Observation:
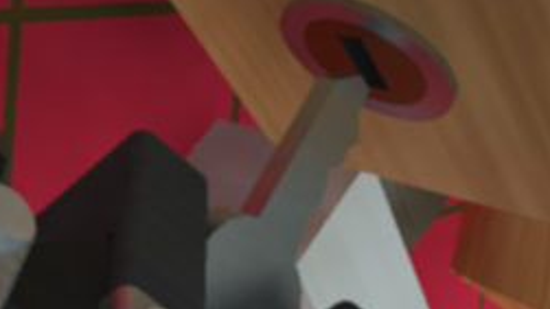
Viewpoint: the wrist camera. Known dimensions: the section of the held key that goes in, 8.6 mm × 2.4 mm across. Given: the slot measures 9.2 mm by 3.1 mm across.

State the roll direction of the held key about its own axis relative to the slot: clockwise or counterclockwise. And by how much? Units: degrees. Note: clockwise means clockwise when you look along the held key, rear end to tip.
0°
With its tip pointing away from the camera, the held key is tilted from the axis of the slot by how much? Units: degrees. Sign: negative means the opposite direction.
0
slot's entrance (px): [363, 62]
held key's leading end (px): [355, 80]
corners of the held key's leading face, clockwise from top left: [342, 71], [361, 75], [369, 89], [350, 85]
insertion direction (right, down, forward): [0.50, -0.74, 0.45]
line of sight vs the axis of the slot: 63°
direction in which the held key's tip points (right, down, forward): [0.50, -0.73, 0.45]
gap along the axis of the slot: 2.3 mm
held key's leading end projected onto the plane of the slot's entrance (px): [365, 63]
